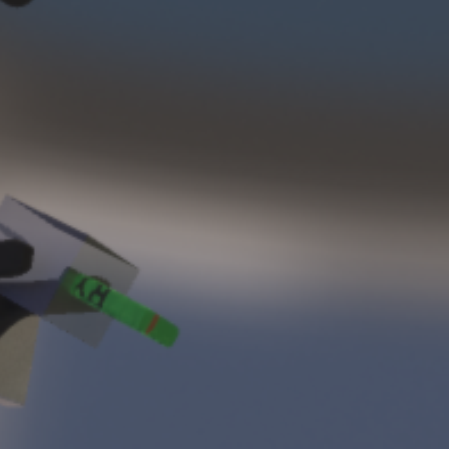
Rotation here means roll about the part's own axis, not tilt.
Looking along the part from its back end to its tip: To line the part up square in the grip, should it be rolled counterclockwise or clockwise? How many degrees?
6° clockwise

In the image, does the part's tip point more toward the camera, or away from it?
Toward

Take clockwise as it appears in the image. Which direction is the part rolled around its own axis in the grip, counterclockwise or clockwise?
Clockwise
